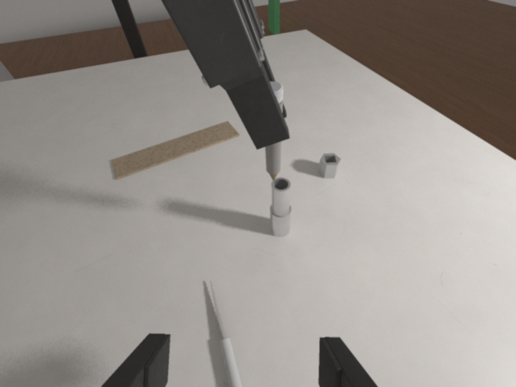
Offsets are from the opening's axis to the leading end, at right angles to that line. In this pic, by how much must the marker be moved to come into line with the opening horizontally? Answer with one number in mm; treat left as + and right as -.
-6.3 mm
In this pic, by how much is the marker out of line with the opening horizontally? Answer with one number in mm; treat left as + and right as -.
+6.3 mm
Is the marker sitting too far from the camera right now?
No
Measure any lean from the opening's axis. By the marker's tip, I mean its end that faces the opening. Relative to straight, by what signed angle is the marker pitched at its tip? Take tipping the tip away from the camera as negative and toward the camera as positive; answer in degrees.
-8°
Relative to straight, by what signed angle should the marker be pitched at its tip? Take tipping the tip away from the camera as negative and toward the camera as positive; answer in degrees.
+8°
